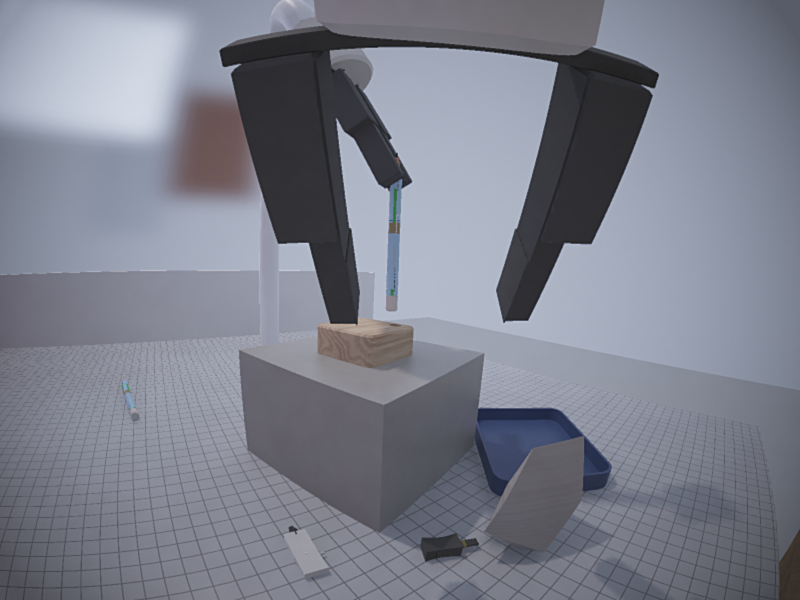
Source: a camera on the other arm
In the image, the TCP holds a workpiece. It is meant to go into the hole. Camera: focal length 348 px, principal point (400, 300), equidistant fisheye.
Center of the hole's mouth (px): (394, 325)
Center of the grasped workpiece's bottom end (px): (391, 310)
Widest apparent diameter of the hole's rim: 13 px
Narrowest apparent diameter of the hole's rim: 2 px
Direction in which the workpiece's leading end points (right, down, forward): [-0.03, 0.99, 0.11]
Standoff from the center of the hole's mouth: 12.0 mm
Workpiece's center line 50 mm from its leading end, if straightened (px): (394, 252)
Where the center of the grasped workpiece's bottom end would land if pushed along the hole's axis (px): (390, 324)
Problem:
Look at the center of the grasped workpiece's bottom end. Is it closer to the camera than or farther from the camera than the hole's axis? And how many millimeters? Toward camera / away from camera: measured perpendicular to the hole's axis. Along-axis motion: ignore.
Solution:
Unclear from this view: somewhere between 1.0 mm closer and 19.0 mm farther. I'd look again from closer, or from another side.
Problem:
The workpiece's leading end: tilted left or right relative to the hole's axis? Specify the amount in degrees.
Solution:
Right, 1°
